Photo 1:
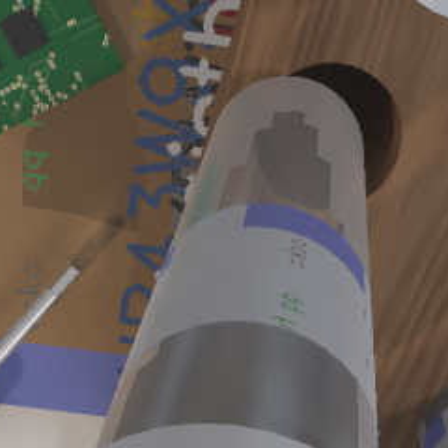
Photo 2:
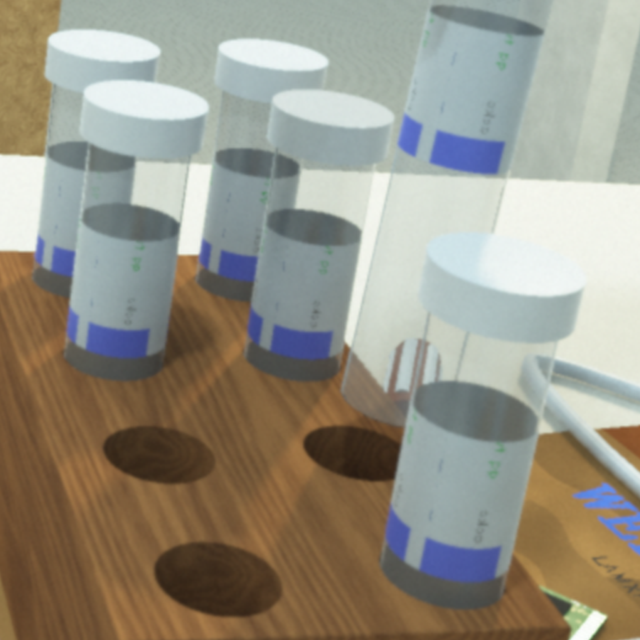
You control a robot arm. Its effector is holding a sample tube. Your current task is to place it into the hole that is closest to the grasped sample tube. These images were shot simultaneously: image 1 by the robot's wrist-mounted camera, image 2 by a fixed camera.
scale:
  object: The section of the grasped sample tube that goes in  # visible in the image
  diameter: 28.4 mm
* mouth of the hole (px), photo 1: (328, 138)
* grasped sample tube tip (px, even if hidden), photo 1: (286, 153)
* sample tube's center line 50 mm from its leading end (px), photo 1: (271, 252)
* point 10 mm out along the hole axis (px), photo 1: (330, 153)
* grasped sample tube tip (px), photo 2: (393, 405)
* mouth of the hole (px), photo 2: (357, 452)
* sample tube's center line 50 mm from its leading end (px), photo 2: (436, 228)
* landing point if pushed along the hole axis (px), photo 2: (385, 449)
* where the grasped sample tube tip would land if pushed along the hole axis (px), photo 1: (285, 133)
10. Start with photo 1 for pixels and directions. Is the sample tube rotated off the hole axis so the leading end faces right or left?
right
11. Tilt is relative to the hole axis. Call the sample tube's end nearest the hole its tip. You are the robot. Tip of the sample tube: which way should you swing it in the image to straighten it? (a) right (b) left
b
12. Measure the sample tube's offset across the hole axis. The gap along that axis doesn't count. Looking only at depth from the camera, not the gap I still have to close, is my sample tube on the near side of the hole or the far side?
It's on the near side.
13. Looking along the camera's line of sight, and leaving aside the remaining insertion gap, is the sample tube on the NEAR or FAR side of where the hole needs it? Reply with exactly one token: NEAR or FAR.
NEAR
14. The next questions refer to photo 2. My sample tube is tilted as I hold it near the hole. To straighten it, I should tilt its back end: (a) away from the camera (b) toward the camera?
b
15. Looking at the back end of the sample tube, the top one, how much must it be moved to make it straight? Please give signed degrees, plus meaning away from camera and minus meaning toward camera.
-2°
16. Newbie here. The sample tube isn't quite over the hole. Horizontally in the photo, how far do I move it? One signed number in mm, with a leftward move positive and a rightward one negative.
+7 mm
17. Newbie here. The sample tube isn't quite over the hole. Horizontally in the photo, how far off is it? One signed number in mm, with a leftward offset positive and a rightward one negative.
-7 mm
